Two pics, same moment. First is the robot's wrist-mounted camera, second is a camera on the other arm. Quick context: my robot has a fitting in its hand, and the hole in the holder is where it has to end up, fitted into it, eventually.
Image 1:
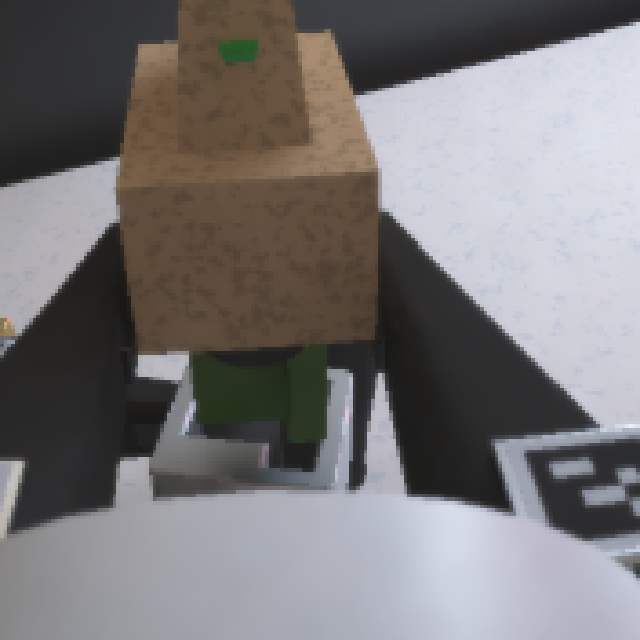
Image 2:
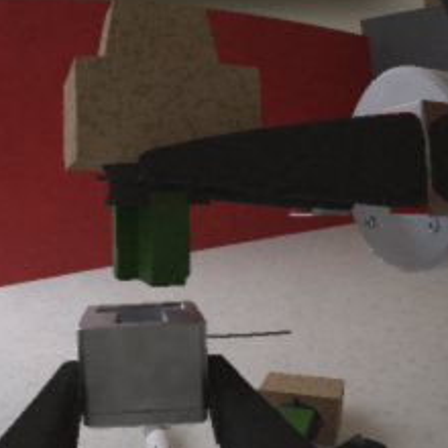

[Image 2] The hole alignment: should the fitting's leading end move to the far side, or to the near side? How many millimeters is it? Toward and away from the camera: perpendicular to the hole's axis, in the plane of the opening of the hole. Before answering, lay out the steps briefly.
Image 2: tip at (158, 281), hole at (140, 312)
Image 1: tip at (258, 403), hole at (255, 417)
Let g be the gap along the axis, d the offset away from image 2's camera, and s the offset to the right in image 2
s ≈ 5.3 mm
In image 2 it looks 8.4 mm out along the axis: 0.98 g + 0.19 d = 8.4
In image 1 it looks 0.6 mm across the axis (right is positive): 0.98 d - 0.22 s = 0.6
Solving: g = 8.2 mm, d = 1.8 mm
Final answer: 1.8 mm to the near side
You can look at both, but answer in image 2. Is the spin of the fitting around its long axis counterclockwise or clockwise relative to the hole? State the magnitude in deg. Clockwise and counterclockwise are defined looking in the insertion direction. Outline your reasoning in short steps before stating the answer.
Across its tip, its midline runs from (122, 283) to (193, 280)
Matched to the hole, that would run from (121, 281) to (195, 281)
So it's rolled about 13° counterclockwise
Final answer: 13° counterclockwise
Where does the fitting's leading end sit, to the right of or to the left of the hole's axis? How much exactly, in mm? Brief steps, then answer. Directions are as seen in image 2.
Tip at (158, 281), hole at (140, 312)
Gap along the axis ≈ 8.3 mm
Pushed straight in, it lands at (159, 310)
Its miss has a component of 19.1 px right
Scale that way ≈ 3.59 px/mm
Offset = 19.1 / 3.59 = 5.3 mm
Final answer: 5.3 mm right
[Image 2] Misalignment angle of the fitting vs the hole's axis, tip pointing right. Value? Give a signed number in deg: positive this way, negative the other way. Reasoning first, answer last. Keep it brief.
Tip at (158, 281)
50 mm back along its center line: (156, 102)
If it were straight, that would be at (149, 102)
The difference has a component of 7.1 px right
At about 3.62 px/mm, that's 7.1 / 3.62 = 2.0 mm
Its tail end leans asin(2.0 / 50) = 2° that way, so its tip points left
Final answer: -2
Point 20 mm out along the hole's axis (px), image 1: (252, 330)
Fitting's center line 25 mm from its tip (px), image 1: (252, 287)
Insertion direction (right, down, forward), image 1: [0.06, 0.92, 0.39]
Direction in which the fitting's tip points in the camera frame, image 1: [0.08, 0.90, 0.42]
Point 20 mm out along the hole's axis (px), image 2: (137, 240)
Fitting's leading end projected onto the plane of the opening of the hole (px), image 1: (260, 438)
